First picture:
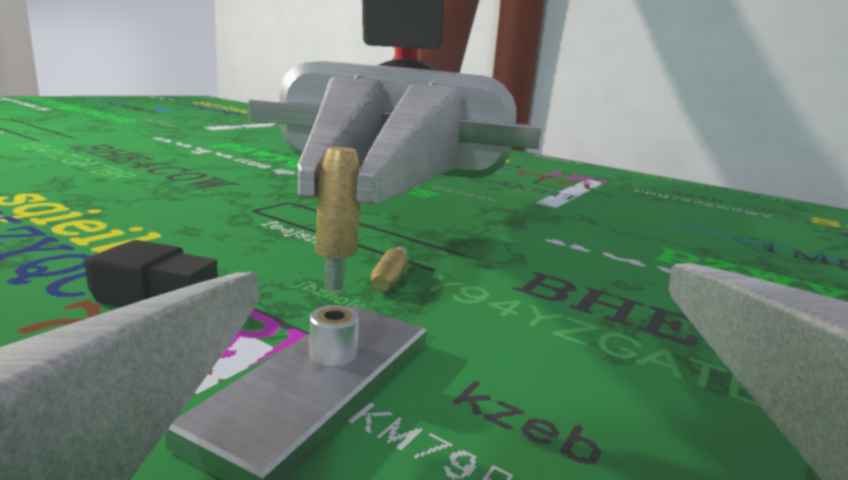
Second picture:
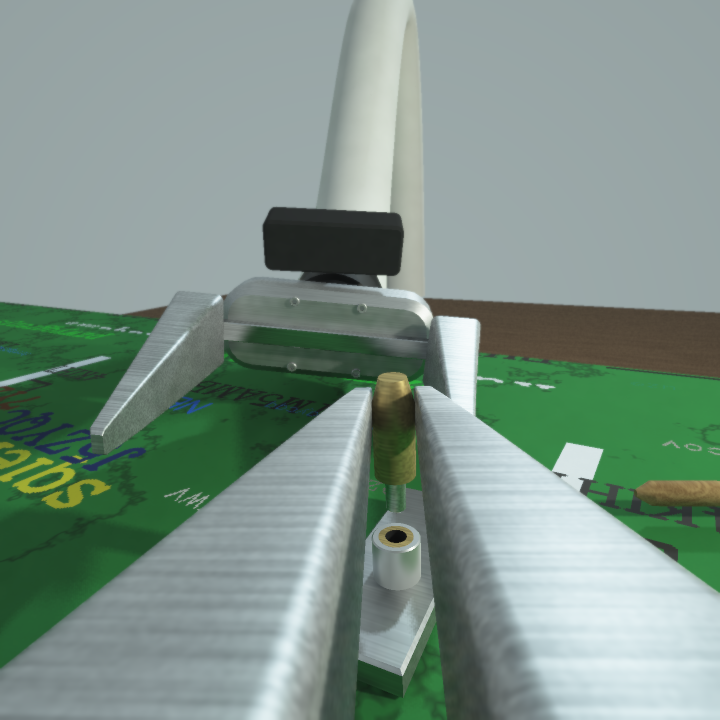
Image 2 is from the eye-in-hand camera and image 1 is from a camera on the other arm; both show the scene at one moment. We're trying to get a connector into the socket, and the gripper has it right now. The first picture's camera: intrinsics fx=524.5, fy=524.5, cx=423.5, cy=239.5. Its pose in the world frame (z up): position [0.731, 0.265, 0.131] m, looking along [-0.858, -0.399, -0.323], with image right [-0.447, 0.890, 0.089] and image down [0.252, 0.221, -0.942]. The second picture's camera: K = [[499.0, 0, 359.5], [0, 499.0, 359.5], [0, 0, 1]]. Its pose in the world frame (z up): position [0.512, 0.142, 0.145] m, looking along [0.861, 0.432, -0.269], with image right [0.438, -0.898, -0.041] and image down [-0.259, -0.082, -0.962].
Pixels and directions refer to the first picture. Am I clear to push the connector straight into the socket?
No. Tilt the connector's rear end 3 deg toward the viewer, pivoting on its bottom. Shift the connector 0.001 m away from the viewer. Then slide it straight in.
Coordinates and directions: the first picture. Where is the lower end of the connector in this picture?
(334,289)
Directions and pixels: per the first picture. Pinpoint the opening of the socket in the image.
(334,315)
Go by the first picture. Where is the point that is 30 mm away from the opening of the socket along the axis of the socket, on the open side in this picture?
(338,212)
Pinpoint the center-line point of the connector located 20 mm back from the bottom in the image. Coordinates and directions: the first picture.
(338,219)
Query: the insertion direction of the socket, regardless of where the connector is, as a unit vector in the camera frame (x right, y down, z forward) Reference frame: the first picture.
[-0.09, 0.94, 0.32]
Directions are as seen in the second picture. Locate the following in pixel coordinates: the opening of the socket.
(396,536)
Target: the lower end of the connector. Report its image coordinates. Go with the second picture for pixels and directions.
(396,508)
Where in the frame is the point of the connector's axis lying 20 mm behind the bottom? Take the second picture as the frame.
(394,443)
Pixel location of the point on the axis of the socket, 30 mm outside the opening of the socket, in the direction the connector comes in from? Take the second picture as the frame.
(393,436)
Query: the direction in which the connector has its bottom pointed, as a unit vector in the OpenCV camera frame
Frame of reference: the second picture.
[0.05, 0.95, 0.32]
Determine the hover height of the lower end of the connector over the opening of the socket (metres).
0.008
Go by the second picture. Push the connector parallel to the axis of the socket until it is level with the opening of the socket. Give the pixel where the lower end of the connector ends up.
(396,534)
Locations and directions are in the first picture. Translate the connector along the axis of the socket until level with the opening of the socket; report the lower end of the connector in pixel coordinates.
(333,316)
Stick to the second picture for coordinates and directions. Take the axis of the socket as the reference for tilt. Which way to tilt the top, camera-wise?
Away from the camera.
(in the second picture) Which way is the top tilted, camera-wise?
Toward the camera.
